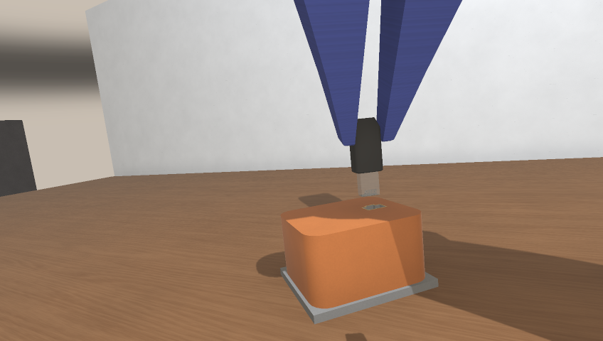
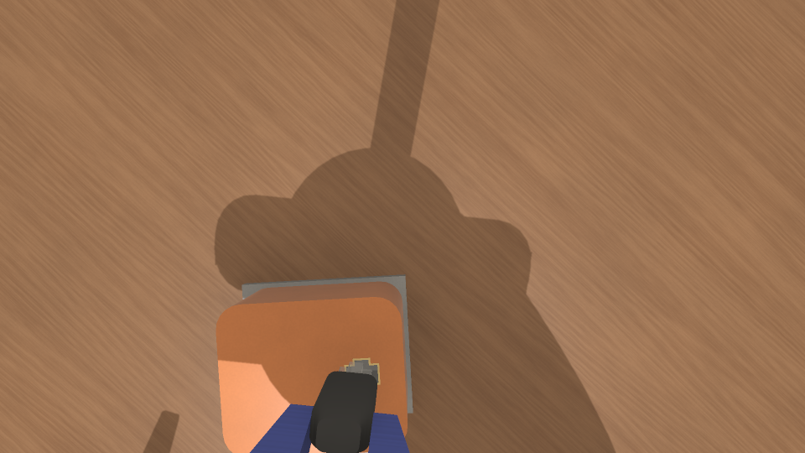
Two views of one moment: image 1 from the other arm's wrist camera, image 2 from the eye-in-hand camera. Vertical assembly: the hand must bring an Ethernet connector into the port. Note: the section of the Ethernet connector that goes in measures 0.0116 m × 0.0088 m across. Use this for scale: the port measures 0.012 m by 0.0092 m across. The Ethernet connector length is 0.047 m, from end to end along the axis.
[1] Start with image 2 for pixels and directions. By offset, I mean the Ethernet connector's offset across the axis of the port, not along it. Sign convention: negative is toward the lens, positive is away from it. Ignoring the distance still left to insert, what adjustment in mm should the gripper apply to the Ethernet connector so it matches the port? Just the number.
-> 1.3

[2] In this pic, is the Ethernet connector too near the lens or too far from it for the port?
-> Too near

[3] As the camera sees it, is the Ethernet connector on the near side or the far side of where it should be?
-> the near side

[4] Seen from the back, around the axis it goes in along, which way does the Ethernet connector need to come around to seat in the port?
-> Counterclockwise

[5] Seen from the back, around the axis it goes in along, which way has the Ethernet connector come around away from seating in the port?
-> Clockwise

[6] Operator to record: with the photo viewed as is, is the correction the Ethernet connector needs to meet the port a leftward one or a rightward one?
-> Rightward

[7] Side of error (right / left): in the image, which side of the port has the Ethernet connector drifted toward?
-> Left
